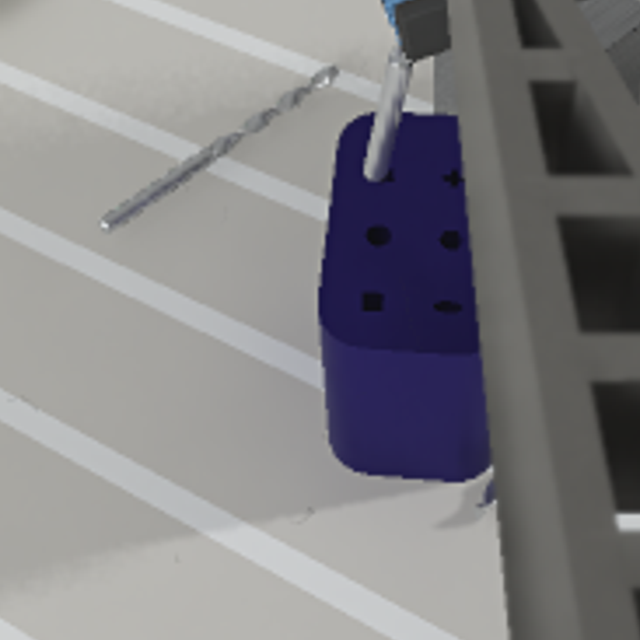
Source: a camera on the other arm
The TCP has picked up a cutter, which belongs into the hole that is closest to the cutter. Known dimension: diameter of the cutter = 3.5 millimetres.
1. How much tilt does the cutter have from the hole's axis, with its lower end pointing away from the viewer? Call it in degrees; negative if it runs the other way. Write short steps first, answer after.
Lower end at (375, 172)
20 mm back along its center line: (395, 84)
If it were straight, that would be at (372, 79)
The difference has a component of 4.1 px toward the viewer
At about 5.42 px/mm, that's 4.1 / 5.42 = 0.8 mm
Its tail end leans asin(0.8 / 20) = 2° that way, so its lower end points away from the viewer
Answer: 2

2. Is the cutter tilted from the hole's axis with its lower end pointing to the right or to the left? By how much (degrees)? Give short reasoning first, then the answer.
Lower end at (375, 172)
20 mm back along its center line: (395, 84)
If it were straight, that would be at (372, 79)
The difference has a component of 23.1 px to the right
At about 7.36 px/mm, that's 23.1 / 7.36 = 3.1 mm
Its tail end leans asin(3.1 / 20) = 9° that way, so its lower end points to the left
Answer: Left, 9°

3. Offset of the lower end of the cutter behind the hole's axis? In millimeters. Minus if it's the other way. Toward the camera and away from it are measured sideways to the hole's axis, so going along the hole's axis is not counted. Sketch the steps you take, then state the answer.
Lower end at (375, 172), hole at (378, 235)
Gap along the axis ≈ 10.3 mm
Pushed straight in, it lands at (376, 216)
Its miss has a component of 19.2 px away from the viewer
Scale that way ≈ 5.42 px/mm
Offset = 19.2 / 5.42 = 3.5 mm
Answer: 3.5

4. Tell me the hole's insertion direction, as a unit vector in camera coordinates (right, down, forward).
[0.07, 0.73, 0.68]

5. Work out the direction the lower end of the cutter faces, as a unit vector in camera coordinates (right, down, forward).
[-0.09, 0.70, 0.71]

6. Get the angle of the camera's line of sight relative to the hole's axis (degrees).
37°

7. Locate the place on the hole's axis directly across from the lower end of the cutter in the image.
(377, 192)
